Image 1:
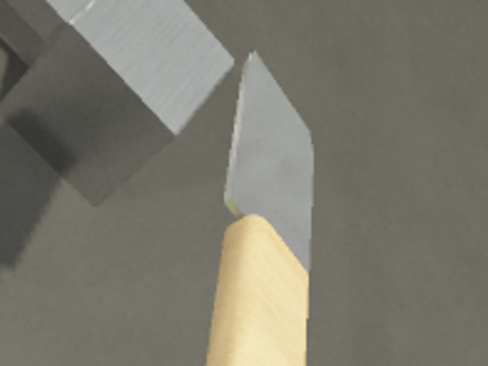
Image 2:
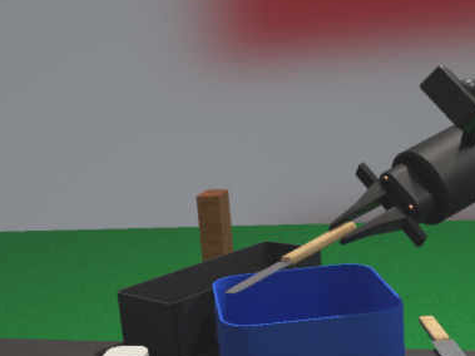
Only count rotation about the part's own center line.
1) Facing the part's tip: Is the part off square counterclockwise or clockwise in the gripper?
Clockwise

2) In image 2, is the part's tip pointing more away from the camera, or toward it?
Toward

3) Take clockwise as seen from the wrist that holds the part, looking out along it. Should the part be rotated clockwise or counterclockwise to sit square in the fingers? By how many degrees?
Clockwise, 31.5°
